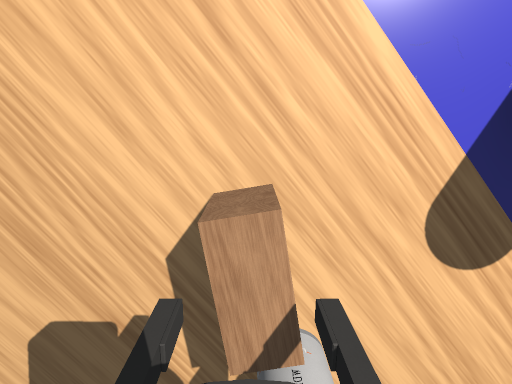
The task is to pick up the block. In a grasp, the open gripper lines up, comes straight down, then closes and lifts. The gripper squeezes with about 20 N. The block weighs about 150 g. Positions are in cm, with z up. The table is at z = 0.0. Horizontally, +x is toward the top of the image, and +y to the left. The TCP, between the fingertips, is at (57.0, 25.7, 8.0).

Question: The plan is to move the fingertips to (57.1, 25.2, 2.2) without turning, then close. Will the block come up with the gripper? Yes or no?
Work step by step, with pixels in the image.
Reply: Open fingertips: (209, 256) and (304, 256)
Their height above the table: 2.2 cm
Way in: clear.
The fingers overlap it by 4.4 cm from their tips.
Width at the pads: 4.3 cm
Once gripped, the pads press on it about 10° from head-on.
Weight: about 150 g
Center of mass: (253, 268), 0.3 cm horizontally from the middle of where it's gripped
The pads can hold that.
Answer: Yes

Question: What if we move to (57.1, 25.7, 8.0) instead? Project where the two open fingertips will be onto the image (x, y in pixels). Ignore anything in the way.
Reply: (184, 307) and (316, 307)

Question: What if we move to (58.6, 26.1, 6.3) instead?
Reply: (181, 261) and (301, 262)

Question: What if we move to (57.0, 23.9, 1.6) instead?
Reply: (230, 253) and (322, 253)

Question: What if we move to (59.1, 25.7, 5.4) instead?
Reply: (191, 246) and (306, 246)

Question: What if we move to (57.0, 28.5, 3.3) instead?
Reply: (154, 265) and (255, 265)

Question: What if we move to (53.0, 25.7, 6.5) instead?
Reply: (192, 359) and (306, 359)
